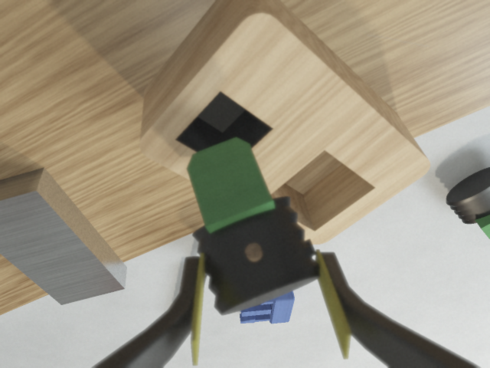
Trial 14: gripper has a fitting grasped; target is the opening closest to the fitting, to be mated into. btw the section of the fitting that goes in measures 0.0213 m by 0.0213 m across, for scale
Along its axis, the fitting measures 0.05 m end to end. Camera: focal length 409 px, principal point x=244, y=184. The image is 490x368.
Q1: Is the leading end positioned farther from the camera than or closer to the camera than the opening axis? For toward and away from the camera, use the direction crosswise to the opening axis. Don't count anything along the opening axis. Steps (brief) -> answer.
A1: Leading end at x=219, y=156, opening at x=224, y=134
Gap along the axis ≈ 5.7 mm
Pushed straight in, it lands at x=217, y=146
Its miss has a component of 11.0 px farther from the camera
Scale that way ≈ 2.27 px/mm
Offset = 11.0 / 2.27 = 4.8 mm
=> farther
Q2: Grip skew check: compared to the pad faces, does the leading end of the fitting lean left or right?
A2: left
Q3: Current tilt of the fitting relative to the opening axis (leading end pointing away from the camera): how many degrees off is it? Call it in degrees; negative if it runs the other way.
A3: -19
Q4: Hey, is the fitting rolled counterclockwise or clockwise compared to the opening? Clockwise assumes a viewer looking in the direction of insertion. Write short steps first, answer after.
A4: Across its leading end, its midline runs from x=198, y=164 to x=239, y=148
Matched to the opening, that would run from x=204, y=168 to x=234, y=143
So it's rolled about 34° clockwise
=> clockwise
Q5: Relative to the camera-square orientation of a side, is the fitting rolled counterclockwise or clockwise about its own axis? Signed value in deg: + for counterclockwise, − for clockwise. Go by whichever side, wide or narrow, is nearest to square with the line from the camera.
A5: 2
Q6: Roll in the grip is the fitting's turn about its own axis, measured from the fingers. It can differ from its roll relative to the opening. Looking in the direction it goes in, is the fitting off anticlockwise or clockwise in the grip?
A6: anticlockwise
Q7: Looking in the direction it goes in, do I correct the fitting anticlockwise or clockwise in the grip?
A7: clockwise
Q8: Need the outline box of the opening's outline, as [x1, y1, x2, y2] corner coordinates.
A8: [174, 90, 273, 170]
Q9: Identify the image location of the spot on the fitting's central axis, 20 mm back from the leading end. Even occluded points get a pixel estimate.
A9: x=237, y=207
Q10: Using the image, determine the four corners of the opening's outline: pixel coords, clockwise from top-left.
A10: x=220, y=90, x=273, y=128, x=228, y=170, x=174, y=139
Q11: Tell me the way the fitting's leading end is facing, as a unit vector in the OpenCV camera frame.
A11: [-0.33, -0.84, 0.43]
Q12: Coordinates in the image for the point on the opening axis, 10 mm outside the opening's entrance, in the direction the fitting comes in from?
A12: x=227, y=152
